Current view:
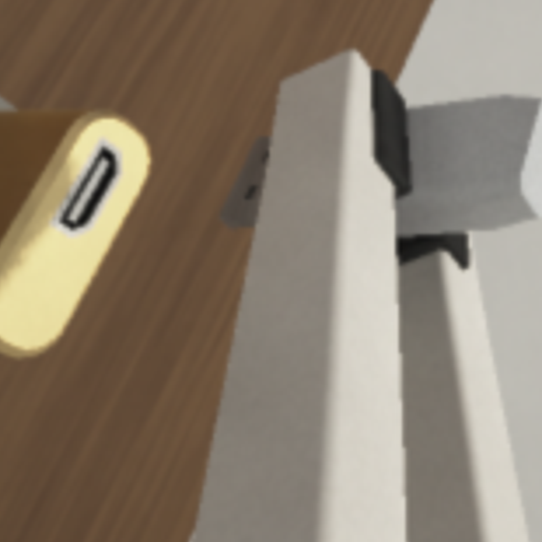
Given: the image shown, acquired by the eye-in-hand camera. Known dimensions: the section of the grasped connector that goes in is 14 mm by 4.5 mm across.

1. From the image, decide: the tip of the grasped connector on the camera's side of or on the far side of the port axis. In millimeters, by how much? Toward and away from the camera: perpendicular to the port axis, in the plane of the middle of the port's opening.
1.7 mm to the camera's side
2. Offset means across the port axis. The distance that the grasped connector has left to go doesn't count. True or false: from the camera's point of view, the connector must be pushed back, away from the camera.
True
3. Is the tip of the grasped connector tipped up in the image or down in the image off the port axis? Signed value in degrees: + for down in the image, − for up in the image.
7
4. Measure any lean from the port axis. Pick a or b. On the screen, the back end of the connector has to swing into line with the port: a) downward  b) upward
a
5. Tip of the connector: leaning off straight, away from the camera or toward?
Toward
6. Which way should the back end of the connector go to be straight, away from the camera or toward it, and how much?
Toward the camera, 6 degrees.
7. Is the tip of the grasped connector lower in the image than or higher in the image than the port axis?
higher
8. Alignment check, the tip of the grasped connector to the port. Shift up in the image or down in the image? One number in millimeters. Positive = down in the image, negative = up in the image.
2.1
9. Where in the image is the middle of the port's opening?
[91, 190]
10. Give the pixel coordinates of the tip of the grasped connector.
[245, 186]
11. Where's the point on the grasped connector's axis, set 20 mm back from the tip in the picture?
[360, 174]
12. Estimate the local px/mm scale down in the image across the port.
6.2
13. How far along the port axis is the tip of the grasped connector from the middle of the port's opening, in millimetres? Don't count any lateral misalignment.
38.6 mm
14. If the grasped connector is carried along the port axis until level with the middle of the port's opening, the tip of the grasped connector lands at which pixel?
[84, 177]
